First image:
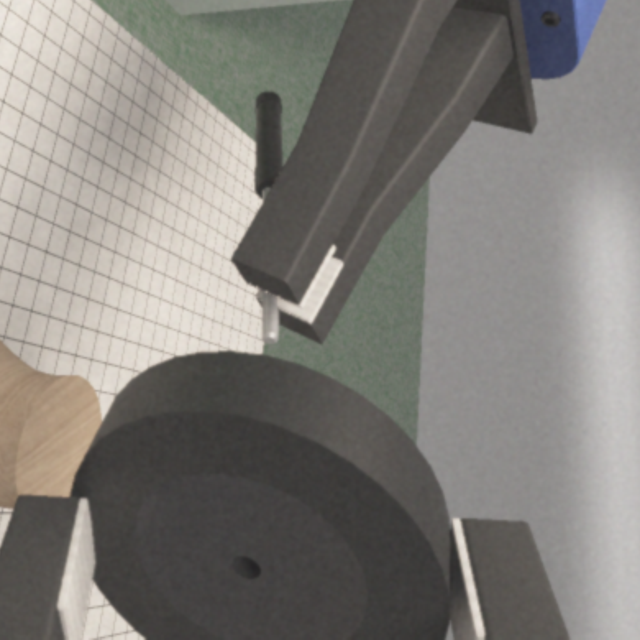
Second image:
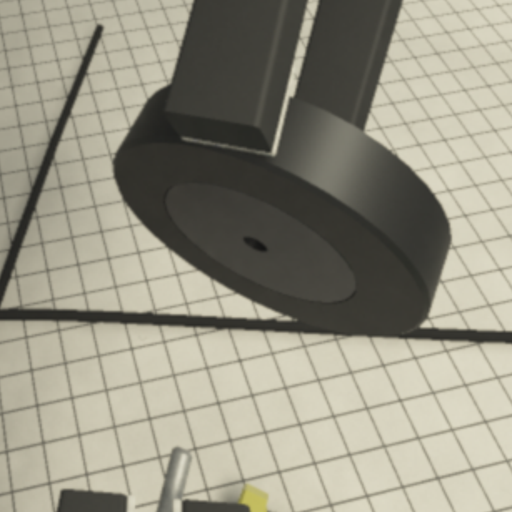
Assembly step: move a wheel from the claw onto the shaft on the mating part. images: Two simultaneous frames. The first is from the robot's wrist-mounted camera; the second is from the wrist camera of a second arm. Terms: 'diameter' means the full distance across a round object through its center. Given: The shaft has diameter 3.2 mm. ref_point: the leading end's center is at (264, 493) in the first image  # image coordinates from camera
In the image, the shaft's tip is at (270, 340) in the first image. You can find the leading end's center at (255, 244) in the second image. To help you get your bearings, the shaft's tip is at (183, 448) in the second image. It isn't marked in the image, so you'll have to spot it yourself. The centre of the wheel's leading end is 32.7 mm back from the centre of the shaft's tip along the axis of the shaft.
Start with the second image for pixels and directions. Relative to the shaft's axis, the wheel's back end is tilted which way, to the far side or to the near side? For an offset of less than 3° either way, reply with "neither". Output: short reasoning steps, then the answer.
If it were straight, the wheel would be seen about 102° from end-on
It's seen about 112° from end-on
Its back end leans 112 - 102 = 10° to the far side, so its leading end points to the near side
Answer: far side

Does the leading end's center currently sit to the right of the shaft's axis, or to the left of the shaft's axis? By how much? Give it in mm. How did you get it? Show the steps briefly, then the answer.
Leading end at (255, 244), shaft at (183, 448)
Gap along the axis ≈ 32.7 mm
Pushed straight on, it lands at (204, 456)
Its miss has a component of 23.0 px right
Scale that way ≈ 6.95 px/mm
Offset = 23.0 / 6.95 = 3.3 mm
Answer: 3.3 mm right

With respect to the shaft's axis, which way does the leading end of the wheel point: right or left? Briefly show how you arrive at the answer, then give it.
Leading end at (255, 244)
10 mm back along its center line: (277, 194)
If it were straight, that would be at (268, 187)
The difference has a component of 10.7 px right
At about 6.04 px/mm, that's 10.7 / 6.04 = 1.8 mm
Its back end leans asin(1.8 / 10) = 10° that way, so its leading end points left
Answer: left
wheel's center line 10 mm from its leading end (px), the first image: (250, 551)
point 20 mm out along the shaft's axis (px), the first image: (270, 433)
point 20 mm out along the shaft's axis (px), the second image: (216, 314)
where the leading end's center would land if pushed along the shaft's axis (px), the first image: (265, 328)

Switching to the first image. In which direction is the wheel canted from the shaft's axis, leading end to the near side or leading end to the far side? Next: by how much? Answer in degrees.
7° to the far side

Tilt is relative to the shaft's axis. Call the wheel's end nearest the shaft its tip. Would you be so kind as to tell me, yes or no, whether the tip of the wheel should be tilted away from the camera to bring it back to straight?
No
